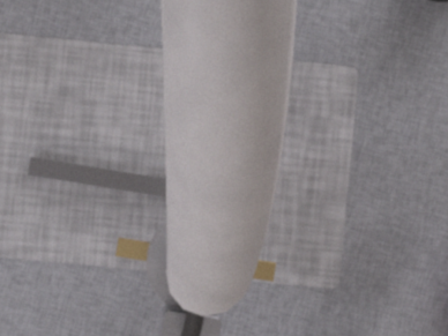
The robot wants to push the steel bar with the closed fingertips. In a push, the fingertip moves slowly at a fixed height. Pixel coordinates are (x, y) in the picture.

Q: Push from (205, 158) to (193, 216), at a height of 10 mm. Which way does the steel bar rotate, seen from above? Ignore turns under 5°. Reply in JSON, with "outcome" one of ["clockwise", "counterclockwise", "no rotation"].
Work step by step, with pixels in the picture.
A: In the picture, it goes mostly down.
The center of mass is at (125, 181).
The push's line passes right of the center of mass.
Pushing down, right of the center of mass, turns it clockwise.
Answer: {"outcome": "clockwise"}
